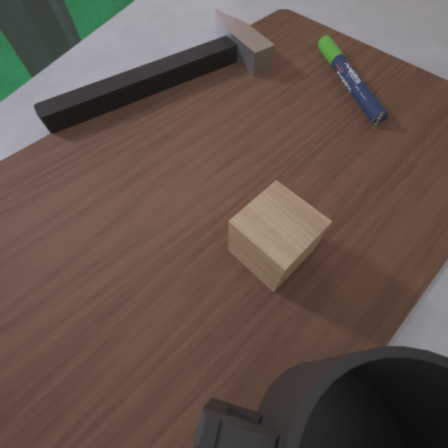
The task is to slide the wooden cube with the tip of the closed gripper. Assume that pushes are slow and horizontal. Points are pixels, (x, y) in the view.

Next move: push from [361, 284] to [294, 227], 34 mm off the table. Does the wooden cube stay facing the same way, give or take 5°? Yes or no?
No
